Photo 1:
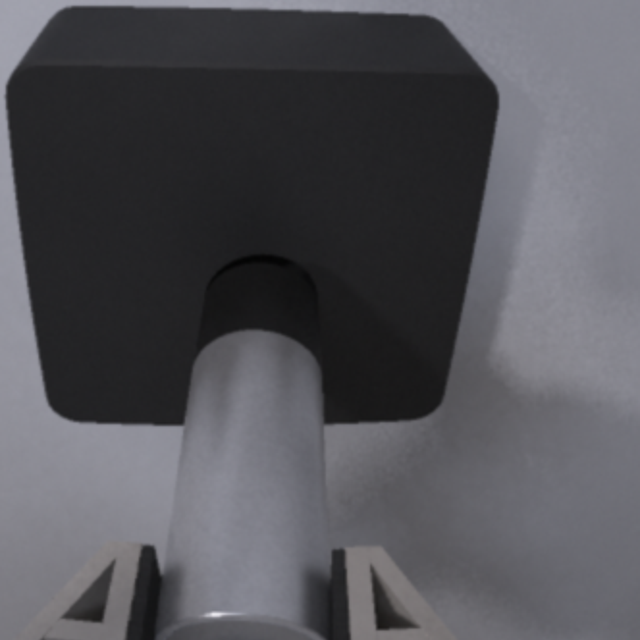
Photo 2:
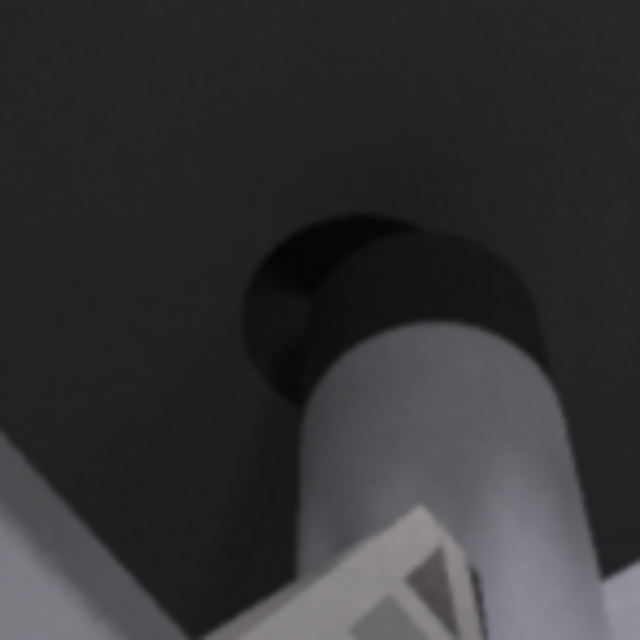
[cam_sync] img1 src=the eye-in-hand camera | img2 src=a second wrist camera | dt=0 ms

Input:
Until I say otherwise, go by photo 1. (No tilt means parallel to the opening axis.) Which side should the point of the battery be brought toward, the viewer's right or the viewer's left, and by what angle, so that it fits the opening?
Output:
The viewer's left, 5°
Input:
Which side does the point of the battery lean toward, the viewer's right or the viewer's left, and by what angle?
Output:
The viewer's right, 5°
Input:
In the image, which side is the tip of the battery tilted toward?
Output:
Right
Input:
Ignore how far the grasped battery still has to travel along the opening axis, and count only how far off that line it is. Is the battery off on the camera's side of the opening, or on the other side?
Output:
the camera's side
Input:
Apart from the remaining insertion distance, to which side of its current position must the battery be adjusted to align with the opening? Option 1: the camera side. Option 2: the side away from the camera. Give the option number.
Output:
2
